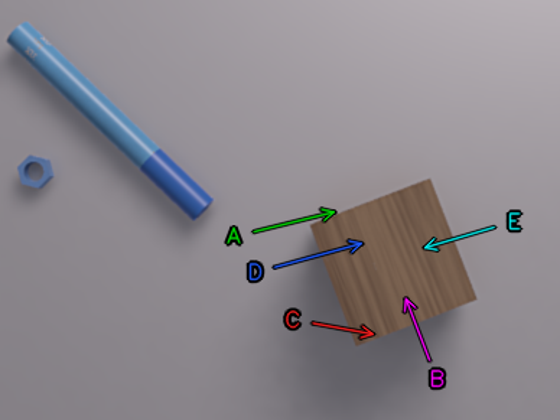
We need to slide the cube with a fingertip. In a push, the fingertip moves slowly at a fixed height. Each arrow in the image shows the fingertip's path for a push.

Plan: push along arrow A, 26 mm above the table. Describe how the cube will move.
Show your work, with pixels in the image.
The push goes from [253, 231] to [333, 212].
In the image, it goes mostly right.
The center of mass is at [391, 258].
The push's line passes above the center of mass.
Pushing right, above the center of mass, turns it clockwise.
Answer: It slides, and turns clockwise by about 20° (seen from above).
